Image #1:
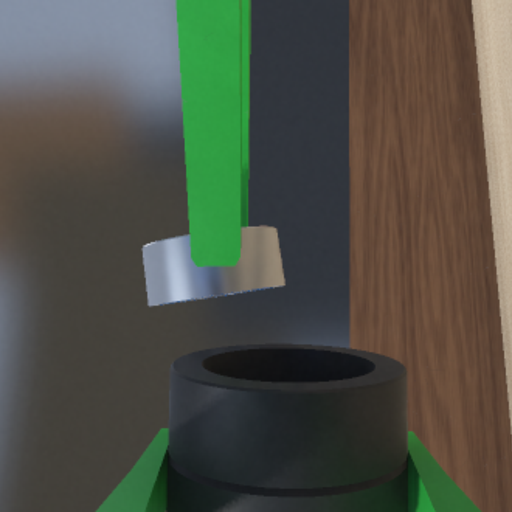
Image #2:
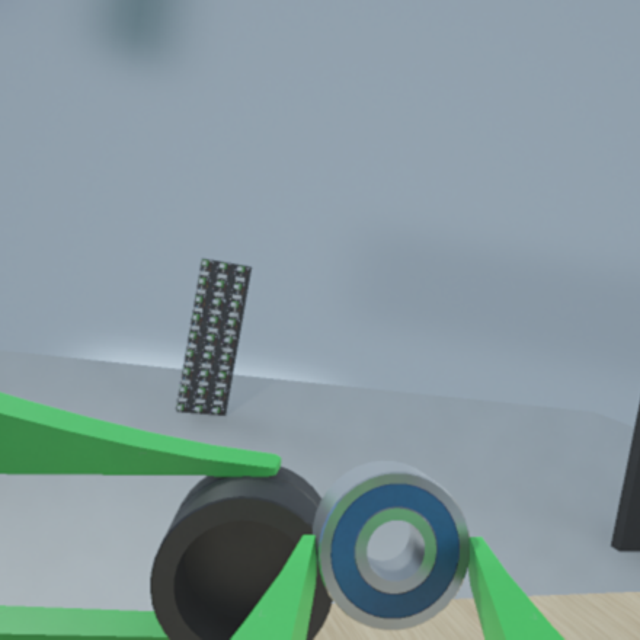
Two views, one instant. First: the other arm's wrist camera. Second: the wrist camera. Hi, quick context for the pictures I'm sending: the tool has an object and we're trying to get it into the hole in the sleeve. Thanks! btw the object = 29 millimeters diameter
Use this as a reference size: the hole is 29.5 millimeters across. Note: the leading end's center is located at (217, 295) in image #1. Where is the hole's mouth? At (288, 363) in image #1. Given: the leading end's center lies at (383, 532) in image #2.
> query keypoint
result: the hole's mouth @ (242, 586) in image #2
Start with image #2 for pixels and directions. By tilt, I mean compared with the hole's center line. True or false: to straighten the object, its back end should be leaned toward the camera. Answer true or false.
false

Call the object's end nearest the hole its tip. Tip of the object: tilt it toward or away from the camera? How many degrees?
Toward, 9.6°

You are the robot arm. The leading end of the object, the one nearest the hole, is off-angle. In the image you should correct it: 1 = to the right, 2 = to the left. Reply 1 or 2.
1

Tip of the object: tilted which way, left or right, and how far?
5.5° to the left

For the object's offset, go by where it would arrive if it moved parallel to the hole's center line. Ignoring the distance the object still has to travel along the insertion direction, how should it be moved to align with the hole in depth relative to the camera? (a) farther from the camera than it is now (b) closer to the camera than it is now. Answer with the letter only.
a

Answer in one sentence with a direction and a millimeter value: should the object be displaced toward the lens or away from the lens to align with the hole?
It should be displaced 15.5 mm away from the lens.

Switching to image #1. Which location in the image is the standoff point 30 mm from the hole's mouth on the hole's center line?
(290, 186)

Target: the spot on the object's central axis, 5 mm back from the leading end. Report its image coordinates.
(214, 272)

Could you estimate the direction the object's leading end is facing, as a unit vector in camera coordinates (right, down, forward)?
[0.15, 0.97, -0.20]

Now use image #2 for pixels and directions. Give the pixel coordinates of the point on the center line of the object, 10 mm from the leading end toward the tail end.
(393, 547)

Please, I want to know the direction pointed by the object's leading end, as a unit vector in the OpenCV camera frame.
[-0.16, 0.08, 0.98]

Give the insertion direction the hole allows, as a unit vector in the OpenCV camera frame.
[-0.06, -0.09, 0.99]

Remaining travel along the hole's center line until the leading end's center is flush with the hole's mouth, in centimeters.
0.81 cm

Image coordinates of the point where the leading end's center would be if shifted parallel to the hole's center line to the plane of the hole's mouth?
(379, 516)

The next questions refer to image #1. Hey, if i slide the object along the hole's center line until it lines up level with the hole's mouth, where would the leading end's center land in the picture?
(216, 334)

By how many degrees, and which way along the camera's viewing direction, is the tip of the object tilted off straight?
6.2° toward the camera
